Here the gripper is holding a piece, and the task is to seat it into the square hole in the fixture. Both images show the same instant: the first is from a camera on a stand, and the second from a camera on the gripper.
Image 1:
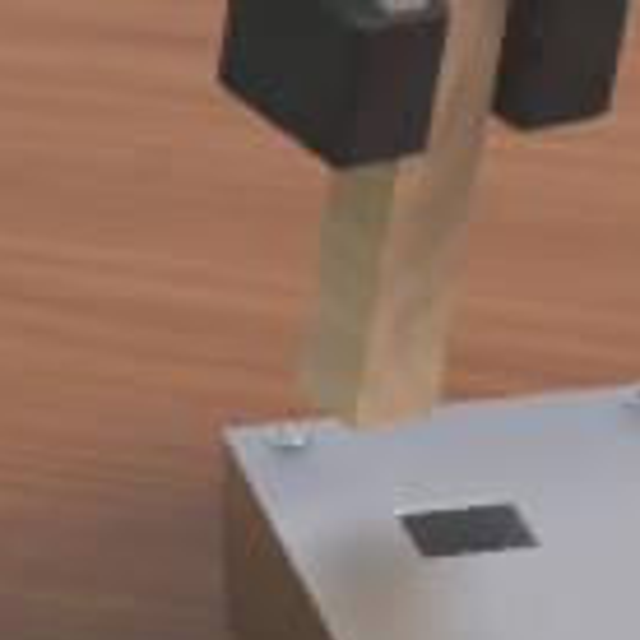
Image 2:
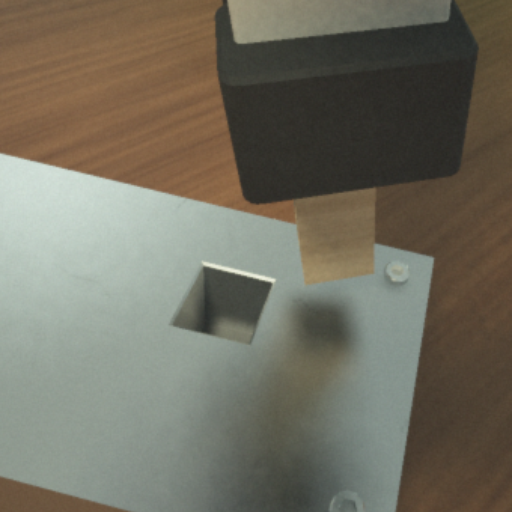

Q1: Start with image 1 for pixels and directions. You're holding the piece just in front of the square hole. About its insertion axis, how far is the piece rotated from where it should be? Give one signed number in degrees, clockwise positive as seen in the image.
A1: -22.7°

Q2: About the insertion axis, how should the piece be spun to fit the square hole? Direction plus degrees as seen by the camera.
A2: CW 22.7°

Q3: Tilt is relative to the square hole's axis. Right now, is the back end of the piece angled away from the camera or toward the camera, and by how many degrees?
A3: Toward the camera, 4.2 degrees

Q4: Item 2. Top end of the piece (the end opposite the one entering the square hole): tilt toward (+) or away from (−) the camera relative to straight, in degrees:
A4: 4.2°

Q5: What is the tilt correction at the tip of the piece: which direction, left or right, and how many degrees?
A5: Right, 8.7°

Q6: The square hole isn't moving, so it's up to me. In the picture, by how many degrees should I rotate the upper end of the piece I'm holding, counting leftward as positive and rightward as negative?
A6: 8.7°

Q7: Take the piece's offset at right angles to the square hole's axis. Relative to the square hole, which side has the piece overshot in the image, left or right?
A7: Left

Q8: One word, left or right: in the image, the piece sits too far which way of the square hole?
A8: left

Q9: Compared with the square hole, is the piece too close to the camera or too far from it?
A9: Too far
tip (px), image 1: (364,403)
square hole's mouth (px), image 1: (468,527)
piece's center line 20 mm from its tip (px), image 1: (396,217)
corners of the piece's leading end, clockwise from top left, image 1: (302,391), (375,375), (427,415), (353,431)
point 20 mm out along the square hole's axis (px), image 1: (469,334)
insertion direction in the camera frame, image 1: [0.09, 0.86, 0.50]
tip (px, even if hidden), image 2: (334,253)
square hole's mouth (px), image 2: (224,301)
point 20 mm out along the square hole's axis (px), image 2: (224,204)
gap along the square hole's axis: 7.9 mm
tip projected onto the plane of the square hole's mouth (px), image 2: (329,287)
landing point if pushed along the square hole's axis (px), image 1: (364,478)

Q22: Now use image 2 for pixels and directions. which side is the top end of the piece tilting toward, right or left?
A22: left

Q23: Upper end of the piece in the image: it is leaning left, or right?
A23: left
